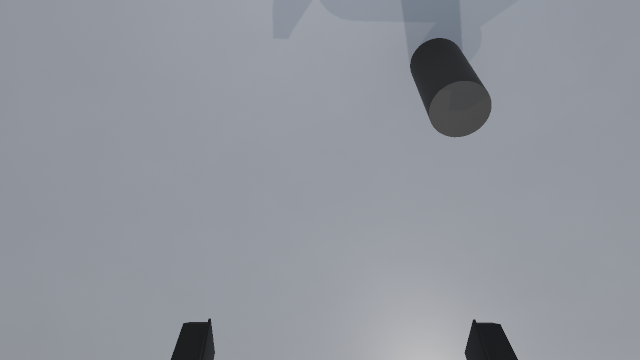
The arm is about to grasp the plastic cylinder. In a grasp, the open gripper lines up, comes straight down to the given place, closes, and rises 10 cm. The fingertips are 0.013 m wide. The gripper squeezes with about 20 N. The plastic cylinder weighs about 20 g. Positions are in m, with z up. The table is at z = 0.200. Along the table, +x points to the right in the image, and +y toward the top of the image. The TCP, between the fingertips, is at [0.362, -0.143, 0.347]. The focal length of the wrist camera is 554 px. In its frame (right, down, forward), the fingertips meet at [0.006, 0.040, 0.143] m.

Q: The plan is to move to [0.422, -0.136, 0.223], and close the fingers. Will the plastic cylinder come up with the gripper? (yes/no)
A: yes

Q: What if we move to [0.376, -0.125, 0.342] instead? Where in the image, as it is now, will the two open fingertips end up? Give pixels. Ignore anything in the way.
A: [263, 270] and [527, 272]

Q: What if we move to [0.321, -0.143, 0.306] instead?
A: [100, 235] and [308, 236]

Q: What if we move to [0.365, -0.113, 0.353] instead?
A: [207, 263] and [508, 265]

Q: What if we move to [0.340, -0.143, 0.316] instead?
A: [154, 256] and [372, 257]

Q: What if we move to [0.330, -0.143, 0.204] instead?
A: [187, 97] and [327, 99]

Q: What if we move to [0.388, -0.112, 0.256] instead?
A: [310, 79] and [490, 81]

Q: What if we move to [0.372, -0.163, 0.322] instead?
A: [261, 315] and [470, 316]
